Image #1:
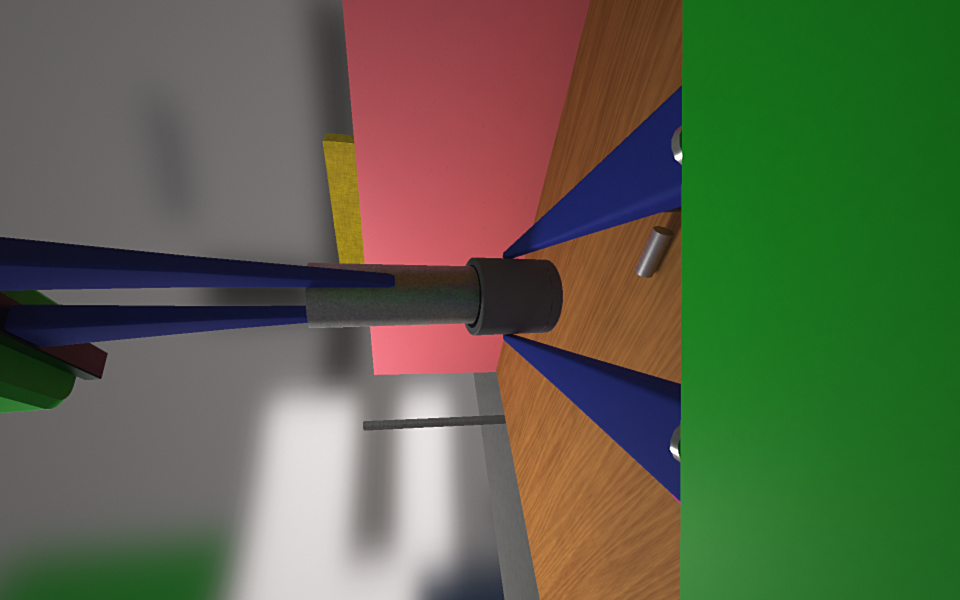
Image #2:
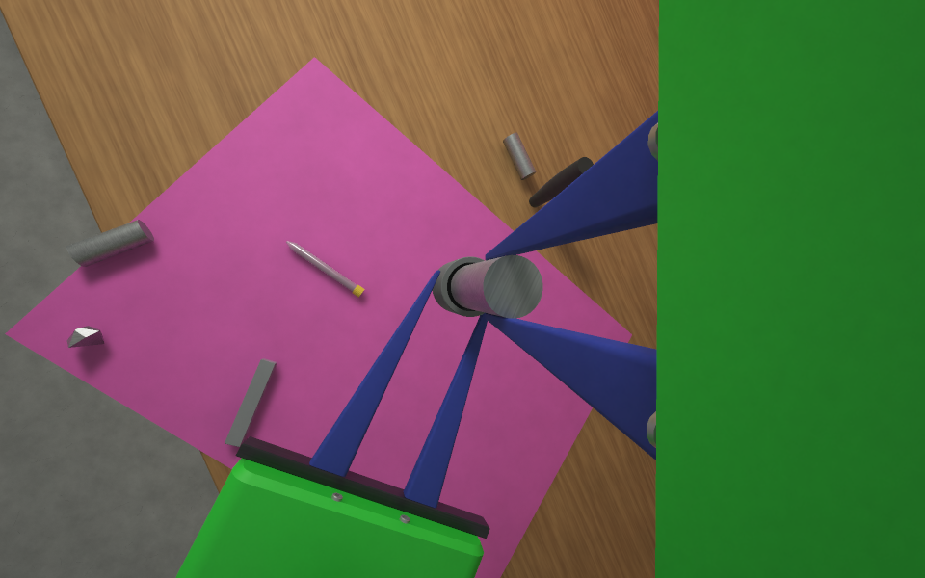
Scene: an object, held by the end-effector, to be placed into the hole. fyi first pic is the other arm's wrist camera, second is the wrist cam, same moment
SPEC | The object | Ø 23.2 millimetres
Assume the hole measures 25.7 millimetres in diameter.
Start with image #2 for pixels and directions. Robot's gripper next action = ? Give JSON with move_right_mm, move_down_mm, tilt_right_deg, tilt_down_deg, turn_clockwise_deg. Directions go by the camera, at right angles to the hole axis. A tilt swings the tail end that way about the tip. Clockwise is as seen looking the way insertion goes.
{"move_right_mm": -0.8, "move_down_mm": 0.0, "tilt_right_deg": 0, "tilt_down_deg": 0, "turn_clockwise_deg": 0}
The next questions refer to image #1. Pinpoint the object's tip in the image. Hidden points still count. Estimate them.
(470, 294)
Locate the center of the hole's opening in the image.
(471, 296)
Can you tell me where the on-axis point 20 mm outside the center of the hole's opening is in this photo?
(422, 296)
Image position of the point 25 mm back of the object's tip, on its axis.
(408, 295)
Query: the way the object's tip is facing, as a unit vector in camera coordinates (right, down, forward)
[0.94, -0.01, 0.33]
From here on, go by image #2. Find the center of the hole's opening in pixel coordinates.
(471, 286)
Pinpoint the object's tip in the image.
(472, 286)
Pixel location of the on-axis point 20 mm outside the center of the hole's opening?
(481, 286)
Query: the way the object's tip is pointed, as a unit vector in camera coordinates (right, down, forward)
[-0.24, -0.02, 0.97]
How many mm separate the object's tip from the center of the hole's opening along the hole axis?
0.2 mm
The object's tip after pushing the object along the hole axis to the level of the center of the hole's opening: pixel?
(472, 286)
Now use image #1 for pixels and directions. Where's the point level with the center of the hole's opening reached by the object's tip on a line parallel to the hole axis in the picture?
(471, 294)
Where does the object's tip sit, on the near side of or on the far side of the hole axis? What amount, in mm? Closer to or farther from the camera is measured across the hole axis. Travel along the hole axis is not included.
0.4 mm to the far side
